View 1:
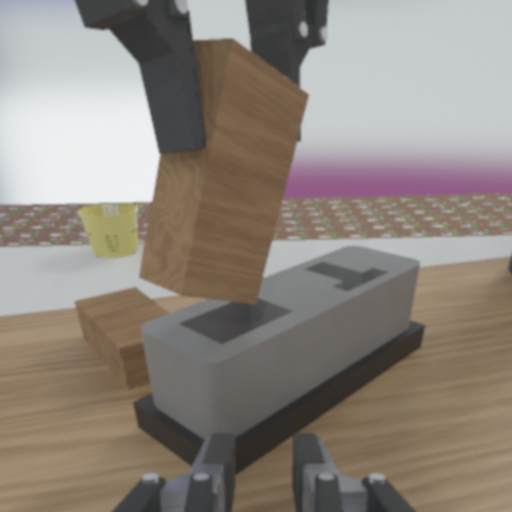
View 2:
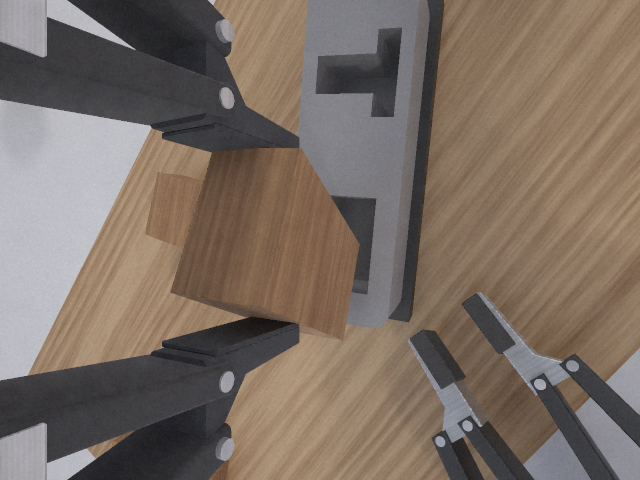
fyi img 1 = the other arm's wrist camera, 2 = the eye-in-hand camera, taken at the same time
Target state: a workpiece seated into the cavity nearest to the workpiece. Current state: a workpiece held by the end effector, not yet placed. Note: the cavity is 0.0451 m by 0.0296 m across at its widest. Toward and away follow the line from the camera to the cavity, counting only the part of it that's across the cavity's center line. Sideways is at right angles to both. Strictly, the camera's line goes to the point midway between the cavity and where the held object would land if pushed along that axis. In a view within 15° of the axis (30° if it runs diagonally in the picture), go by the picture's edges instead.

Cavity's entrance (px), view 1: (237, 317)
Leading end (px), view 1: (199, 292)
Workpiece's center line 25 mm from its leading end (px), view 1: (213, 230)
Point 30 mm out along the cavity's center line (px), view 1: (233, 251)
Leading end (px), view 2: (322, 286)
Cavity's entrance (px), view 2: (341, 243)
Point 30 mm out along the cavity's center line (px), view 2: (319, 248)
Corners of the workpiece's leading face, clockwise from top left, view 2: (303, 238), (359, 244), (343, 340), (284, 329)
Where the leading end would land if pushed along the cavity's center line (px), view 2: (333, 280)
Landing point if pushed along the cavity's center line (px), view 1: (203, 328)
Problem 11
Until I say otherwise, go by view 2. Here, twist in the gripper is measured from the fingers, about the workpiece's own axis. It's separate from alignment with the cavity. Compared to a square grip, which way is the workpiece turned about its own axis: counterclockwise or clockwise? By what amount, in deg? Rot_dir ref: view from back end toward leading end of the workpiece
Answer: 6 degrees clockwise
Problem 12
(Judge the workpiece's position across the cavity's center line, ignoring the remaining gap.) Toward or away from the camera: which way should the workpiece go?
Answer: Toward the camera
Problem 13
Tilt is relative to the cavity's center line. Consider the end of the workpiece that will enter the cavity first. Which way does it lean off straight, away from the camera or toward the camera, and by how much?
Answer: Away from the camera, 11°
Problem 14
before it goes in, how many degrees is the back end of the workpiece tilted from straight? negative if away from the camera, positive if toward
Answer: +11°
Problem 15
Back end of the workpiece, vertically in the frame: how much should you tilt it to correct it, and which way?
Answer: 20°, down
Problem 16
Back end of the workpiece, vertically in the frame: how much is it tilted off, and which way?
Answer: 20°, up
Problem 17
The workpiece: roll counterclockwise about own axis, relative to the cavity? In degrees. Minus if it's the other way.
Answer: 1
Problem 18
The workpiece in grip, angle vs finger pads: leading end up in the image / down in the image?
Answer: Down
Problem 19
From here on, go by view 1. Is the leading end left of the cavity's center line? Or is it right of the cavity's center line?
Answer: Left
